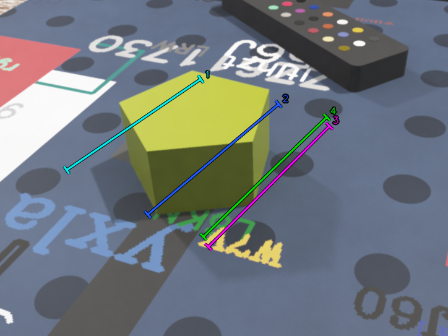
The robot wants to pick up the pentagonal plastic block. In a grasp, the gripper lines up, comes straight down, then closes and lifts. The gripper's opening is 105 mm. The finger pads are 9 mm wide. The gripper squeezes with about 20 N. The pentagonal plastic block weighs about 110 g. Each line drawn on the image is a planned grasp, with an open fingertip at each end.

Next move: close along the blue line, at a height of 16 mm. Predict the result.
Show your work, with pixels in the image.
Open fingertips: (147, 214) and (278, 104)
Way in: clear.
The fingers overlap it by 20 mm from their tips.
Width at the pads: 60 mm
Once gripped, the pads press on it about 20° from head-on.
Weight: about 110 g
Center of mass: (199, 140), 14 mm horizontally from the middle of where it's gripped
The pads can hold that.
Answer: It's held firmly, and lifts cleanly.
